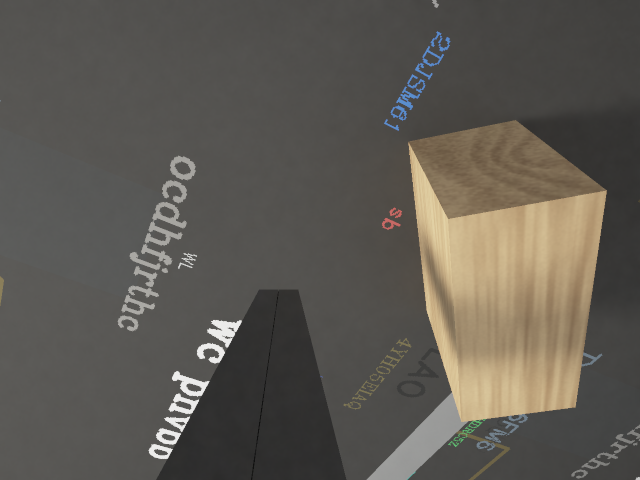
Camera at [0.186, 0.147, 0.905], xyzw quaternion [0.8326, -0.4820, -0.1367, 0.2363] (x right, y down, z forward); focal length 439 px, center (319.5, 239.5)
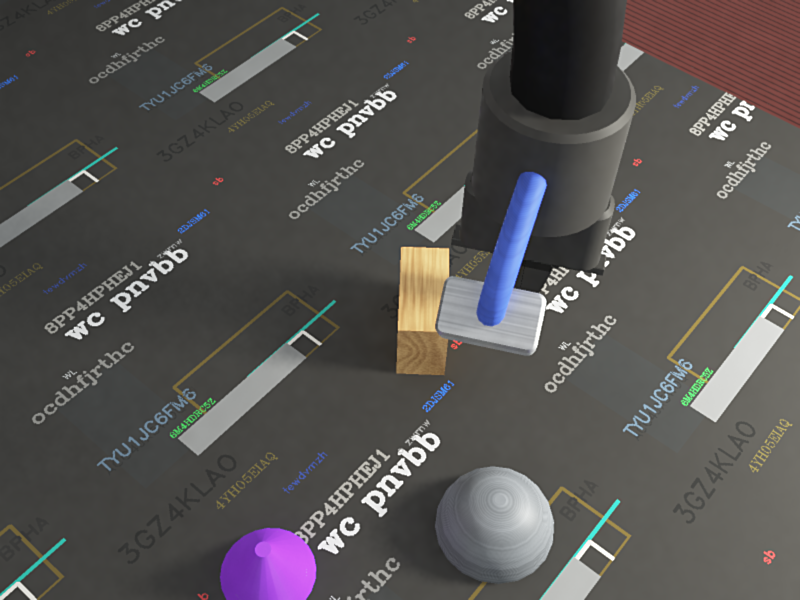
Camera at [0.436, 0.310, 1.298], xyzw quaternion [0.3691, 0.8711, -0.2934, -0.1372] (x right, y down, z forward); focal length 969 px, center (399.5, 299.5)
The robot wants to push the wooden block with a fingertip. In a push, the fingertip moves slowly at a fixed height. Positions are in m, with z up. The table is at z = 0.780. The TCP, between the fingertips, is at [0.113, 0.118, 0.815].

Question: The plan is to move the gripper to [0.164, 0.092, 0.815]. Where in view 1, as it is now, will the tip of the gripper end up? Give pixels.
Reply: [479, 207]

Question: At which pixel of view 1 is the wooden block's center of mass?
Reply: [488, 269]

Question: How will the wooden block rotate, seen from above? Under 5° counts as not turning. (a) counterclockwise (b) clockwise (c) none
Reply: b

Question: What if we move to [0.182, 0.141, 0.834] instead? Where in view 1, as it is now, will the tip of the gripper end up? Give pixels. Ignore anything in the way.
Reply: [343, 21]

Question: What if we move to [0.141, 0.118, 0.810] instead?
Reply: [331, 223]
